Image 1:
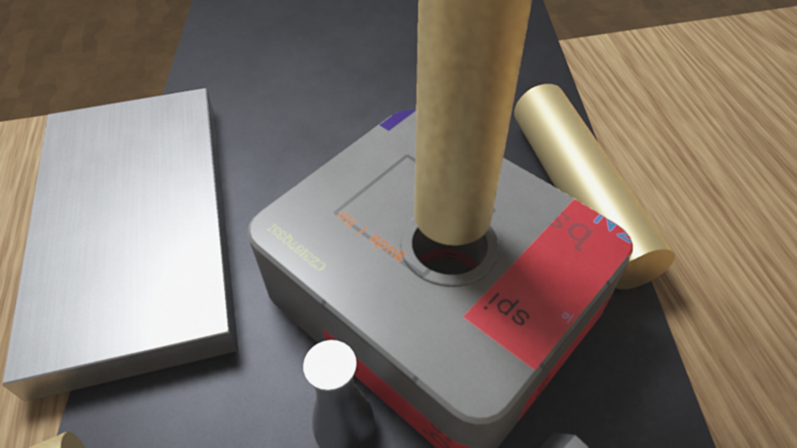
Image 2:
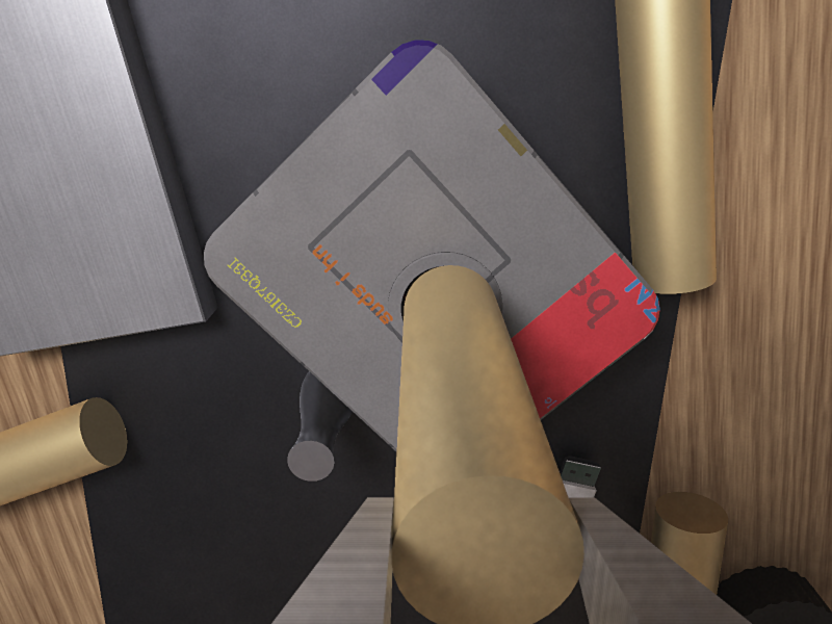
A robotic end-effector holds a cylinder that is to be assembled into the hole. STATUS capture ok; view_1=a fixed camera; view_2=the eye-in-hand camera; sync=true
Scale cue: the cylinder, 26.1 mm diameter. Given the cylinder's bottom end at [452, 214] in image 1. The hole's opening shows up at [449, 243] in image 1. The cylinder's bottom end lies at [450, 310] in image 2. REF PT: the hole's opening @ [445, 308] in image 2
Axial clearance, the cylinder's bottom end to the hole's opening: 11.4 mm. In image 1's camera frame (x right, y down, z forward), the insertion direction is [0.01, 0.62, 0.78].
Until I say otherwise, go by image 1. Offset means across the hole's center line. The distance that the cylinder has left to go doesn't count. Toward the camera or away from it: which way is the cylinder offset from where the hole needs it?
Away
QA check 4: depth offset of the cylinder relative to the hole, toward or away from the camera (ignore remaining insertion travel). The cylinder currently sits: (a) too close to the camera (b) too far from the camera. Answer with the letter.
b
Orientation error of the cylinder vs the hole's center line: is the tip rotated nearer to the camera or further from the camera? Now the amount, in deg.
nearer, 0.4°
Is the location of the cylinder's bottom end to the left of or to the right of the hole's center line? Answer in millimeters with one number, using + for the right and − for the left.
+0.2
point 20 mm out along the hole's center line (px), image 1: [453, 206]
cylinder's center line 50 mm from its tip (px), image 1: [464, 95]
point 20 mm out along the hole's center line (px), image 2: [448, 333]
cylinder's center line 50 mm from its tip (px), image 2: [462, 388]
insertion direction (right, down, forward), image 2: [0.00, -0.34, 0.94]
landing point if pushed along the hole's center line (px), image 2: [448, 297]
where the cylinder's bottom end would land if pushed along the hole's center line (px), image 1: [450, 234]
